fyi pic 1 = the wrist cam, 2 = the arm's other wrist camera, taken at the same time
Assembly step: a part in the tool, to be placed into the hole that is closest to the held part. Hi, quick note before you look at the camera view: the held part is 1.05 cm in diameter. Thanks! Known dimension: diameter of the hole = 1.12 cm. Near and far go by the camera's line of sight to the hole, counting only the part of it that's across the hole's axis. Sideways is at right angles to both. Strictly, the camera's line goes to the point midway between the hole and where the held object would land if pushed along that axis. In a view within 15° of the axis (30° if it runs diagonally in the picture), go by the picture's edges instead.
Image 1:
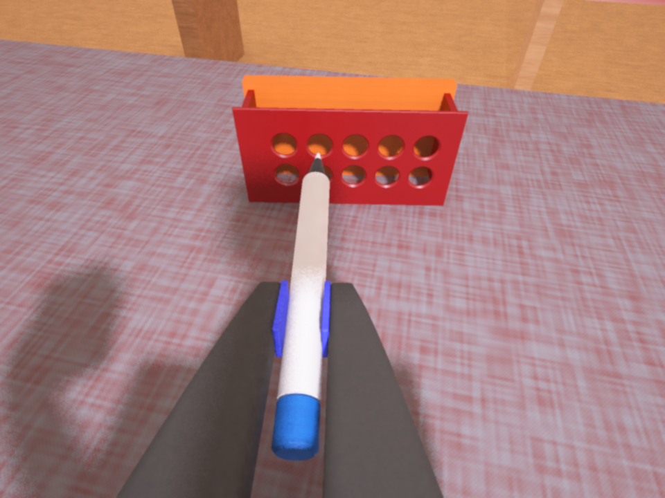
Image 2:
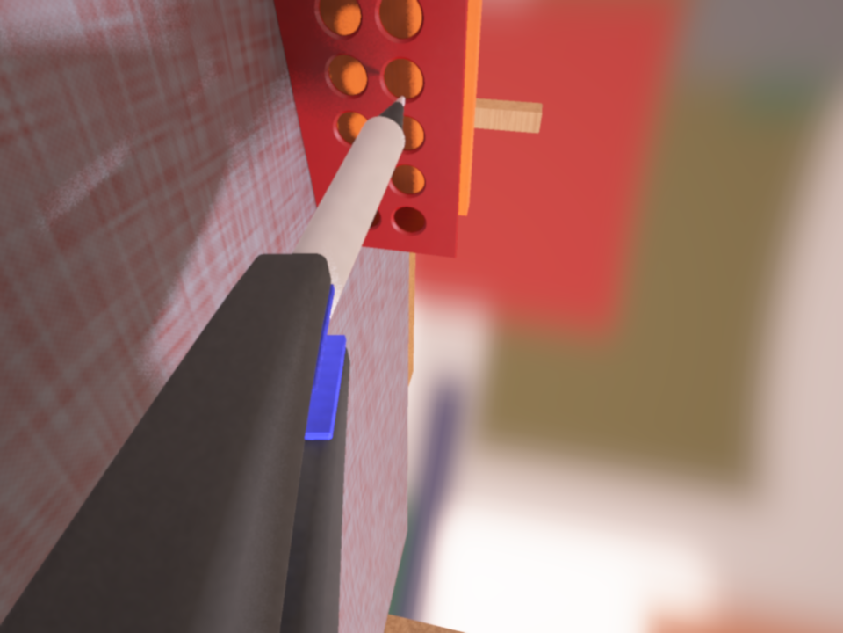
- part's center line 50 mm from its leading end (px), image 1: (312, 234)
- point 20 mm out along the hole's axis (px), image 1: (317, 171)
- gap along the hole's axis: 1.06 cm
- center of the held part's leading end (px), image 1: (318, 154)
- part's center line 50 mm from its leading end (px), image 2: (346, 212)
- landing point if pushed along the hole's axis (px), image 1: (319, 141)
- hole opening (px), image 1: (319, 146)
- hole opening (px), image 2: (402, 81)
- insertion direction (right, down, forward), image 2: [0.20, -0.73, 0.65]
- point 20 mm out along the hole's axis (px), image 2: (384, 115)
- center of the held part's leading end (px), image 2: (402, 98)
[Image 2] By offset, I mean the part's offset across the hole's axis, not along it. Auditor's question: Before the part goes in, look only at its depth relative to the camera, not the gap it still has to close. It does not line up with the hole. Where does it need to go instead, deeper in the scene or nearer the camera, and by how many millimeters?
Deeper in the scene, 1.3 mm
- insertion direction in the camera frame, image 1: [0.02, -0.71, 0.70]
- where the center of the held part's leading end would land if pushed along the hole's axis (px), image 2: (410, 81)
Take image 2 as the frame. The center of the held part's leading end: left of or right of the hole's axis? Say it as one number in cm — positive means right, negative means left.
0.21
